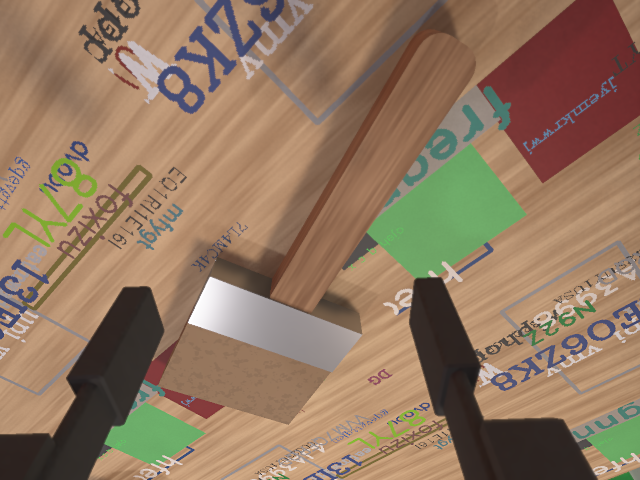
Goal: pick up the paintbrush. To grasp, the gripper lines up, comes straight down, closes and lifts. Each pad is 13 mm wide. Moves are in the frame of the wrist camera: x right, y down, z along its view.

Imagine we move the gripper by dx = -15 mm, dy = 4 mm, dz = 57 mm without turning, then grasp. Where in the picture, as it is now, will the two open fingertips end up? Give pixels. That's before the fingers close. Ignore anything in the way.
(179, 293) and (342, 288)

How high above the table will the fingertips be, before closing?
5 mm

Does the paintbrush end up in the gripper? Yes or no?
Yes
